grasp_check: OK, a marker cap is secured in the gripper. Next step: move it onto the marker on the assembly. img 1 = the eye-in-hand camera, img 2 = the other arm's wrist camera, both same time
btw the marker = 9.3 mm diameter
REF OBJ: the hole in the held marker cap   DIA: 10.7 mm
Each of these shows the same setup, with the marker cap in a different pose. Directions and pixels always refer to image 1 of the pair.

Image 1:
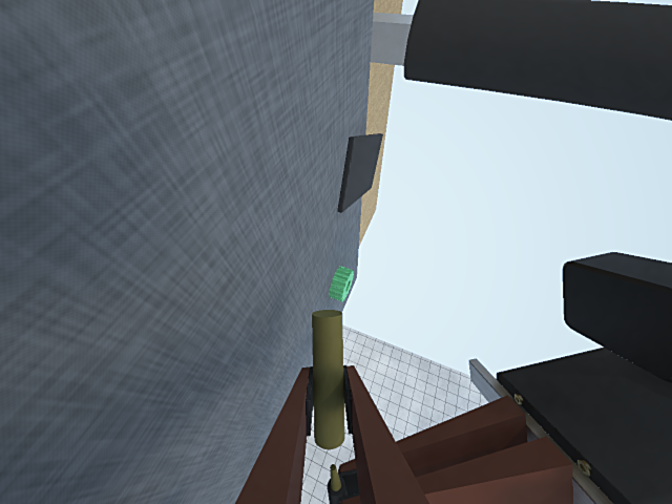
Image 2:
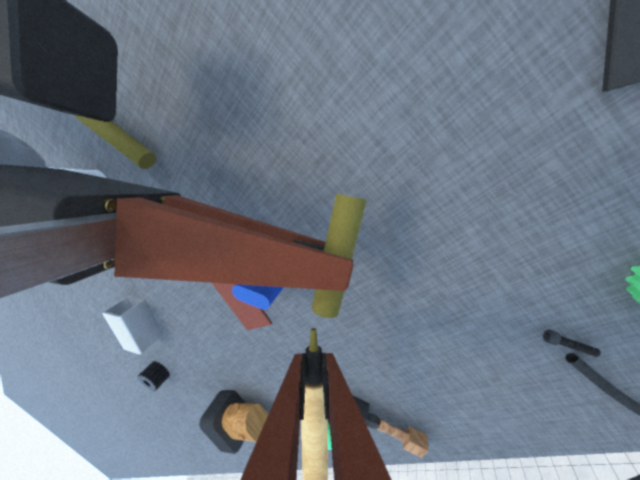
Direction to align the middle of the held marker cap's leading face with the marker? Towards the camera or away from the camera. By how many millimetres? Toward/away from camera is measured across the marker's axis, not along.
5.8 mm towards
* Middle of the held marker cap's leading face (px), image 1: (329, 438)
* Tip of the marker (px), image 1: (333, 467)
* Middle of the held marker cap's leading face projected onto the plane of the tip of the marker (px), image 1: (332, 454)

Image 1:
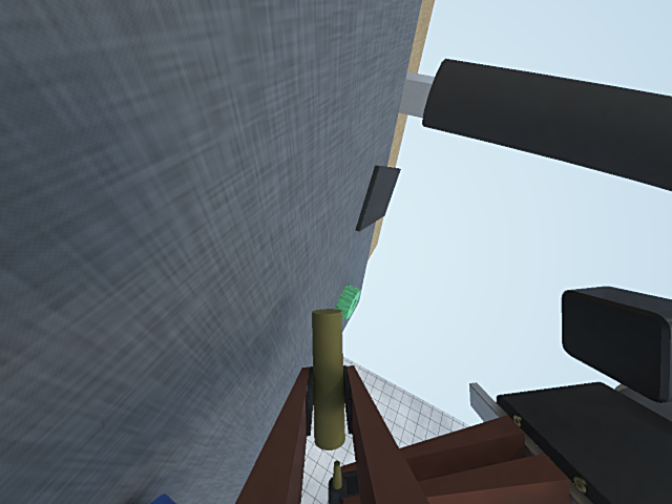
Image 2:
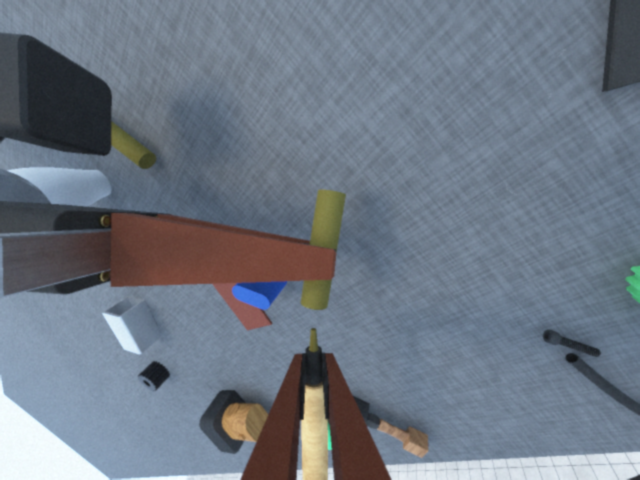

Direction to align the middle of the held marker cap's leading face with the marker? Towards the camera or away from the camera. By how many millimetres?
0.3 mm towards
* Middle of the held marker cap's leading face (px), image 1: (329, 439)
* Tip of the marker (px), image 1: (336, 463)
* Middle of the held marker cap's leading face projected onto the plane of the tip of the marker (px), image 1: (330, 462)

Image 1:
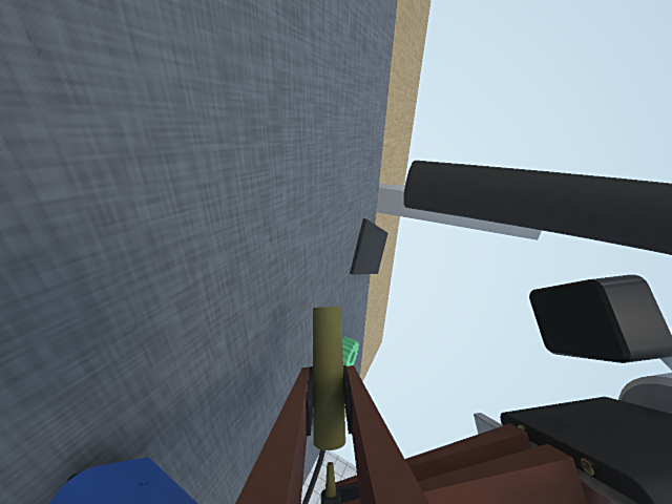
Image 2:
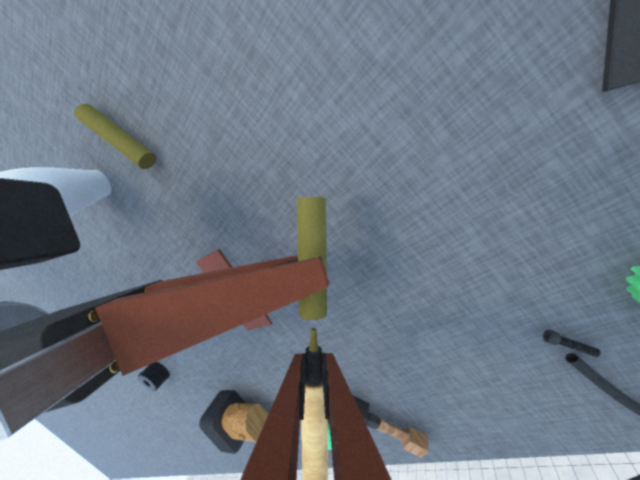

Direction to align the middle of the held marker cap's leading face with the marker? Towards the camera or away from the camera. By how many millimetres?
0.2 mm away
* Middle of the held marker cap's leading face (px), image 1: (329, 443)
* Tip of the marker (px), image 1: (330, 463)
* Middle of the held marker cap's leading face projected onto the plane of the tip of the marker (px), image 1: (330, 463)

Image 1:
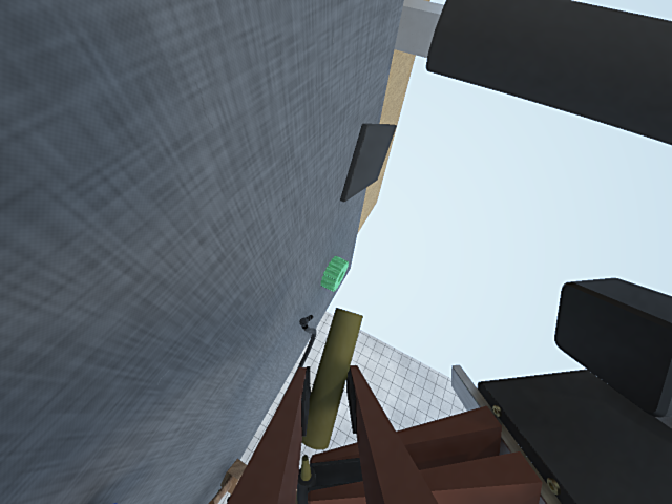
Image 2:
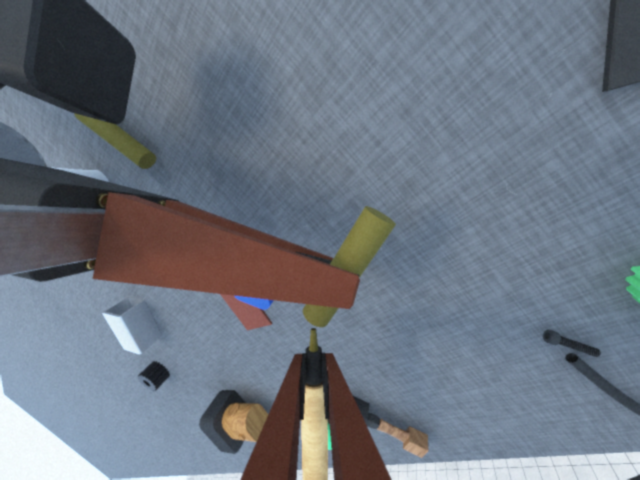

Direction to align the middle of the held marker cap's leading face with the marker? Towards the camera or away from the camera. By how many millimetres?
0.6 mm towards
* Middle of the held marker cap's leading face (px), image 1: (313, 440)
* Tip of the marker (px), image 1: (305, 457)
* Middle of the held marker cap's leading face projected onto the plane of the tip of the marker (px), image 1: (313, 455)
